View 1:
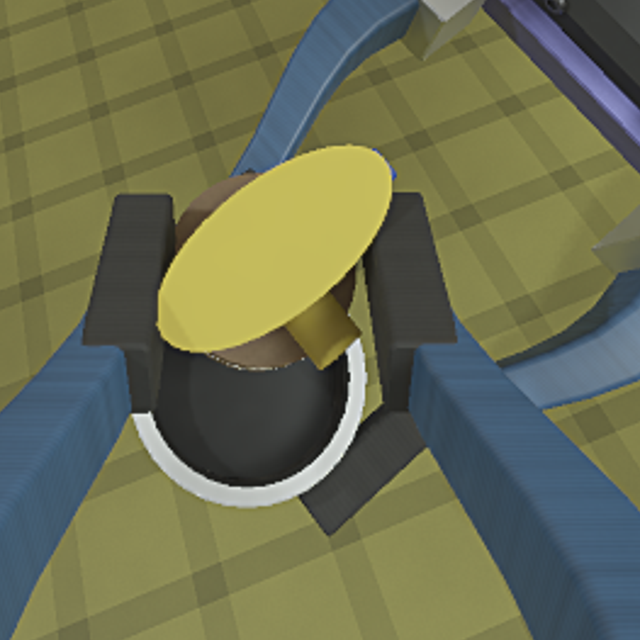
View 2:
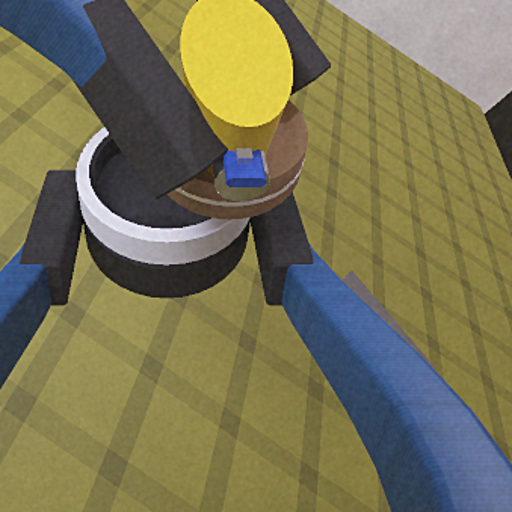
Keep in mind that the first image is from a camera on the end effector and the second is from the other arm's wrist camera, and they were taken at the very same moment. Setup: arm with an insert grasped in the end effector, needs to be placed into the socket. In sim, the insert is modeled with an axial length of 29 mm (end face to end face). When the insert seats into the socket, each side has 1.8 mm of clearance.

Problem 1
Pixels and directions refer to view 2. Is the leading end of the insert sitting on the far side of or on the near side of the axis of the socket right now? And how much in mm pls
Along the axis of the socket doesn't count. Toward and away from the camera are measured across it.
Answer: near side, 8.7 mm
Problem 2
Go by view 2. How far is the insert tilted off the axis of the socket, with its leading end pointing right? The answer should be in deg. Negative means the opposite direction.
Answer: 0.3
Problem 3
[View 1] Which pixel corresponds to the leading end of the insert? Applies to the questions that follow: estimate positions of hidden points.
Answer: [254, 276]
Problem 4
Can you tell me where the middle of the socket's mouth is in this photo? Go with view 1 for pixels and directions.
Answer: [249, 373]
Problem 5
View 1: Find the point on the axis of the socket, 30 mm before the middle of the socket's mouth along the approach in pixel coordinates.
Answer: [271, 360]
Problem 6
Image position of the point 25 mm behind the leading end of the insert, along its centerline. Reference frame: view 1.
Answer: [275, 248]
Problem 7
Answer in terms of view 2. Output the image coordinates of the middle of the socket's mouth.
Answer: [166, 165]
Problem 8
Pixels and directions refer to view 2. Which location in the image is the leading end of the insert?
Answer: [223, 162]
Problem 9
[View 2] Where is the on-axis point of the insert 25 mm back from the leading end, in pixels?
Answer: [232, 67]
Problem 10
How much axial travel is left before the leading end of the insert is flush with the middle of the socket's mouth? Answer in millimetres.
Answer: 10.9 mm
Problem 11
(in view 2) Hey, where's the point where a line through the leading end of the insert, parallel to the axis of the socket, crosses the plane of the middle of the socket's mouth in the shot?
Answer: [220, 195]
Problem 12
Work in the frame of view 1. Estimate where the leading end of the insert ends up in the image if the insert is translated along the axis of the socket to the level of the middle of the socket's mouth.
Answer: [248, 286]
